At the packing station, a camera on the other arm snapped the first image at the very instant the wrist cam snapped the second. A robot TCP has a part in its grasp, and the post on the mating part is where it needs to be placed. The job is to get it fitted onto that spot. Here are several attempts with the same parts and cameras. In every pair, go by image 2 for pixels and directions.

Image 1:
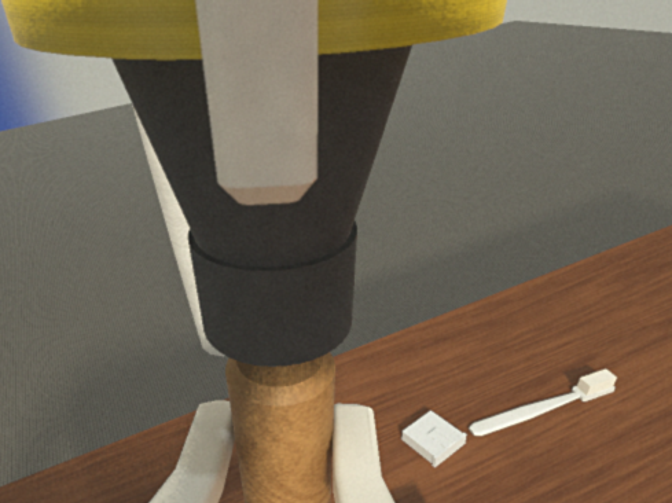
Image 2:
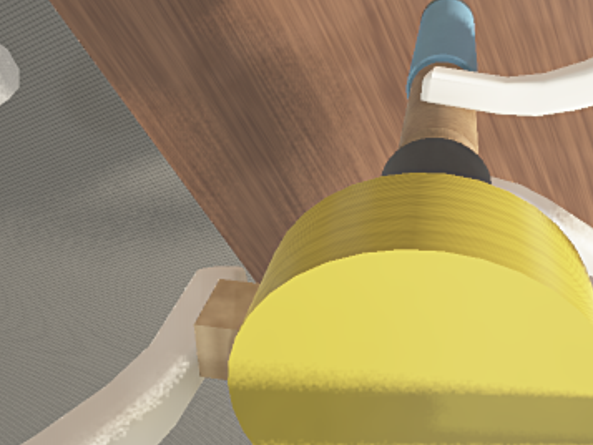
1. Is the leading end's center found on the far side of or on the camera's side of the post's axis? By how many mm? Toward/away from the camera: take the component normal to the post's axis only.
0 mm

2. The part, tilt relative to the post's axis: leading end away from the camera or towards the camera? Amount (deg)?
0°
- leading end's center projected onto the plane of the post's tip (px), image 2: [436, 170]

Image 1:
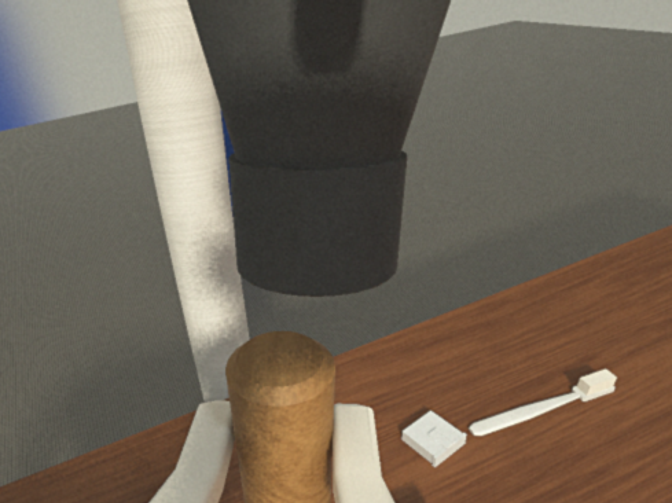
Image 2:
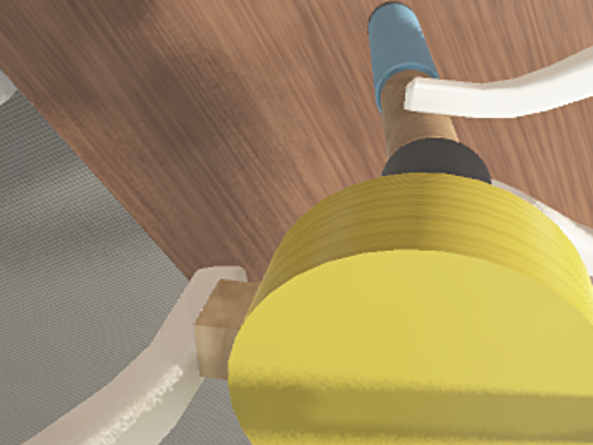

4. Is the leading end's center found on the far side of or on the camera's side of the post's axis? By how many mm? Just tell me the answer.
6 mm to the camera's side

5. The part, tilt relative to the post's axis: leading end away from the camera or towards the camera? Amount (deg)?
3° away
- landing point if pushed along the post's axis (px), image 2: [426, 151]
